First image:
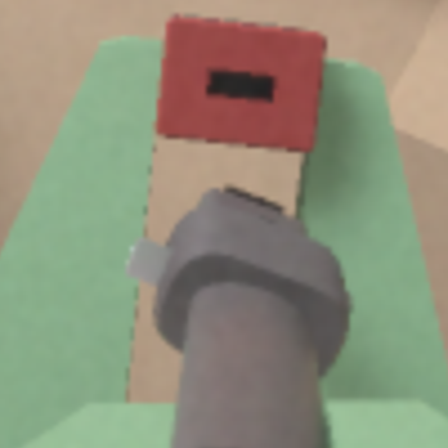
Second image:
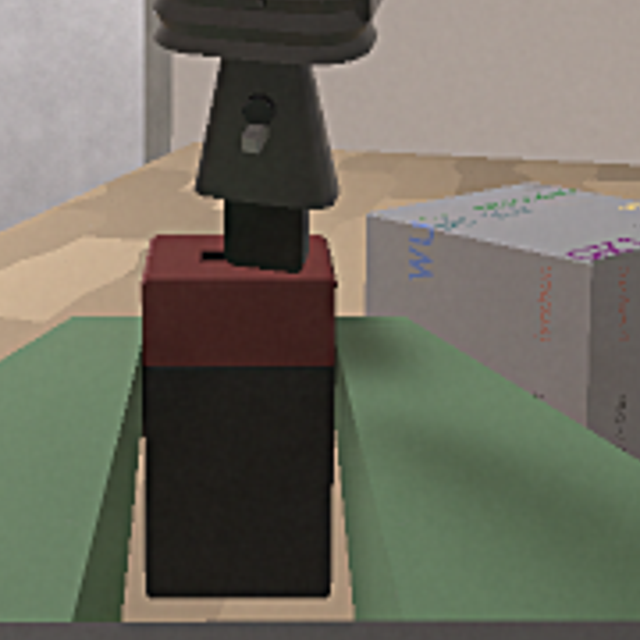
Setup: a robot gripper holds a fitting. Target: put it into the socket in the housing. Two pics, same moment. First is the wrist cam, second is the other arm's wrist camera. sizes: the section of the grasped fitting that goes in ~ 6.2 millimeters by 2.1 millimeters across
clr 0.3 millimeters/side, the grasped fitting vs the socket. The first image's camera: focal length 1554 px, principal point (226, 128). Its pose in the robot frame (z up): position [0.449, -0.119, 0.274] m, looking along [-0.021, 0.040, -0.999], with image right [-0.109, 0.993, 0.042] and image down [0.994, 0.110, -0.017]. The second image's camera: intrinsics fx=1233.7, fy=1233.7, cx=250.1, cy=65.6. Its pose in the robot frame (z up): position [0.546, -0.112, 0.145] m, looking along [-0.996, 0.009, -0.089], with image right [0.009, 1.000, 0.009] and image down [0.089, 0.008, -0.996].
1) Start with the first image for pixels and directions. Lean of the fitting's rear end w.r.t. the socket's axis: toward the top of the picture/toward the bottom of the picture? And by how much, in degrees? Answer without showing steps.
12° down
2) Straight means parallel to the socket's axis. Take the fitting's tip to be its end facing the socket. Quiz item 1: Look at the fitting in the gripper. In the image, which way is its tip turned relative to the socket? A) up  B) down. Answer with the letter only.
A
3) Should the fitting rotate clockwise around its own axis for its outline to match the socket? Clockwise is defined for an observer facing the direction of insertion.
No
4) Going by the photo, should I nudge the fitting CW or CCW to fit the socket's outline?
Nudge it 15° CCW.
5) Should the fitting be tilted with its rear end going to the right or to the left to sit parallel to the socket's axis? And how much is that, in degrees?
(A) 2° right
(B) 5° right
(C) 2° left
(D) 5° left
A
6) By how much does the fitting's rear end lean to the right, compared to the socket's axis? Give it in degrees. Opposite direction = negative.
-2
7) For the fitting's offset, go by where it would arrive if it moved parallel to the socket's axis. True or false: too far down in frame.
True
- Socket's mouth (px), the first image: (240, 85)
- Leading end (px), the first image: (251, 203)
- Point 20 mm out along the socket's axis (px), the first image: (248, 97)
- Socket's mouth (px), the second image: (239, 256)
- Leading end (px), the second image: (267, 263)
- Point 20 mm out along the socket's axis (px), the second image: (239, 28)
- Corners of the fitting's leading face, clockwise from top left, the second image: (236, 252), (304, 261), (298, 274), (229, 265)
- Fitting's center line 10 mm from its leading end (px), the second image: (266, 147)
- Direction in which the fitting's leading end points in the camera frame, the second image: [0.01, 0.92, 0.38]
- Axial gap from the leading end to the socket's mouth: 3.4 mm
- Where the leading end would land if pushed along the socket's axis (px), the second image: (266, 305)
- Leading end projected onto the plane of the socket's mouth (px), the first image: (249, 198)
